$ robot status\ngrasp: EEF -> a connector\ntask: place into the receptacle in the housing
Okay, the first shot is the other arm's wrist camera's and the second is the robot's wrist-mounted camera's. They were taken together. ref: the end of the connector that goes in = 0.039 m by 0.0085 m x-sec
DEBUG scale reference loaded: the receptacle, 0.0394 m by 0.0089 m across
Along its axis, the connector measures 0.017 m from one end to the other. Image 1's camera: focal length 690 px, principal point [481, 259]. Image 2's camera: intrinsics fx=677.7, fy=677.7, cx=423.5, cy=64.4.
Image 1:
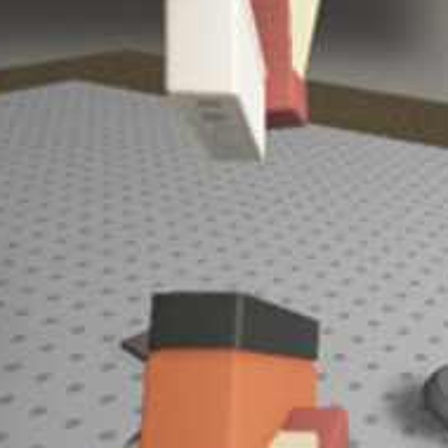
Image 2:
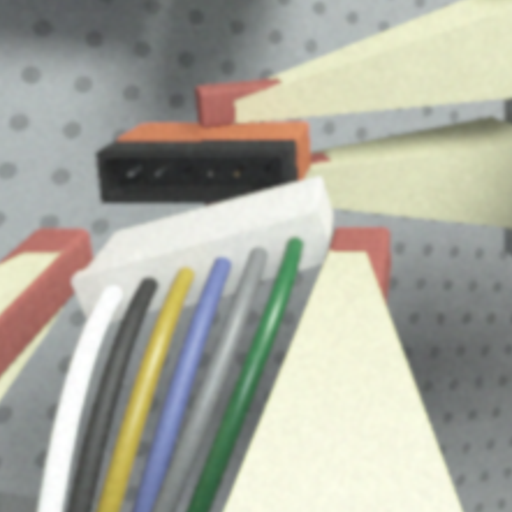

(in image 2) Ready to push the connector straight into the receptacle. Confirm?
No. Tilt the connector's rear end 6.3 deg left, pivoting on its leading end. Roll it 13.4 deg clockwise, as seen from its rear end. Shift the connector 14.5 mm left. Then push it straight in.

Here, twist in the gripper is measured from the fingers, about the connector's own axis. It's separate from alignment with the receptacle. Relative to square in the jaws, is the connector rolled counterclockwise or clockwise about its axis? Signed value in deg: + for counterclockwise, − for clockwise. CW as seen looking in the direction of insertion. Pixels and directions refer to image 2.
13.3

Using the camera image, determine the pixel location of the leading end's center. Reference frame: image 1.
[224, 133]

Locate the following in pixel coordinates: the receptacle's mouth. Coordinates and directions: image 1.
[251, 309]

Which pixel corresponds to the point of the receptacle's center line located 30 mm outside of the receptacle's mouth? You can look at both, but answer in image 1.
[261, 133]

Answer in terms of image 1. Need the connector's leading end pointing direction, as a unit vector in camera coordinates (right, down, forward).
[0.03, 1.00, -0.07]

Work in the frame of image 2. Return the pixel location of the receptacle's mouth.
[194, 176]

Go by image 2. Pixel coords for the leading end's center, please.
[224, 224]

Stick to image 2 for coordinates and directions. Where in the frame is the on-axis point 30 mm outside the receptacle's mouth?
[133, 234]

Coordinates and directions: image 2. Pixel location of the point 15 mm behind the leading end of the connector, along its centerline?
[206, 264]

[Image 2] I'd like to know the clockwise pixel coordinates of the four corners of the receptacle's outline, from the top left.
[103, 158], [281, 156], [284, 195], [107, 196]

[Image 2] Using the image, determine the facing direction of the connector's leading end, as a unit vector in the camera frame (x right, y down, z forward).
[-0.09, -0.21, 0.97]

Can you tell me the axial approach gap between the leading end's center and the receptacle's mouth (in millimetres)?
24.5 mm

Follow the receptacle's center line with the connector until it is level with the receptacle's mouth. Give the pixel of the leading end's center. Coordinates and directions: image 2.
[259, 178]

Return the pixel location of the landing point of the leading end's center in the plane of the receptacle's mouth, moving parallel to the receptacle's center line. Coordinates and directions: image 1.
[212, 298]

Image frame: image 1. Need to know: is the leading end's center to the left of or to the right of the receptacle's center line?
left

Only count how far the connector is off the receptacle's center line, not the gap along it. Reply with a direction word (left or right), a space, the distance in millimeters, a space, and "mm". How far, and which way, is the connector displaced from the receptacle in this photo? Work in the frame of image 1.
left 5.6 mm

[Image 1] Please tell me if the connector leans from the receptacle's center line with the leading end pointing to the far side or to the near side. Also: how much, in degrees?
far side, 5.2 deg

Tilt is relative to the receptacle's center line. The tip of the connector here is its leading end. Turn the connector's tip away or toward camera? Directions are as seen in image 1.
toward
